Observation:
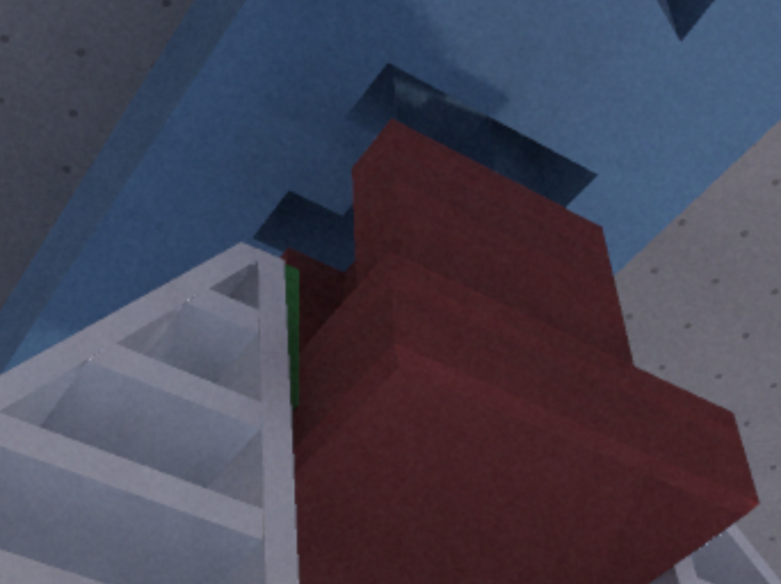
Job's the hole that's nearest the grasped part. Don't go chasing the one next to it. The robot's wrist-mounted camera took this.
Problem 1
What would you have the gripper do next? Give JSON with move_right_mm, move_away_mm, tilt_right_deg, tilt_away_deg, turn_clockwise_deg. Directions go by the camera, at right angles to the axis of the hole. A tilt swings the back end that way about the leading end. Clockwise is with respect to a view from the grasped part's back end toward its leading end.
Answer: {"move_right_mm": 0.1, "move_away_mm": 0.5, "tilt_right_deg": 0, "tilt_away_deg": 0, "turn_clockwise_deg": 0}
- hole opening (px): x=421, y=207
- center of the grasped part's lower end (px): x=424, y=258
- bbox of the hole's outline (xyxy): [264, 69, 581, 322]
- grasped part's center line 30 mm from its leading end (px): x=445, y=489
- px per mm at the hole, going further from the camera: 7.2
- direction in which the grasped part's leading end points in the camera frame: [0.01, -0.73, 0.69]
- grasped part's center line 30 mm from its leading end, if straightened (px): x=445, y=489
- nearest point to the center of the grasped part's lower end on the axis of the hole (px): x=426, y=261
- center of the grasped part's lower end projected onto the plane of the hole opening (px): x=419, y=203
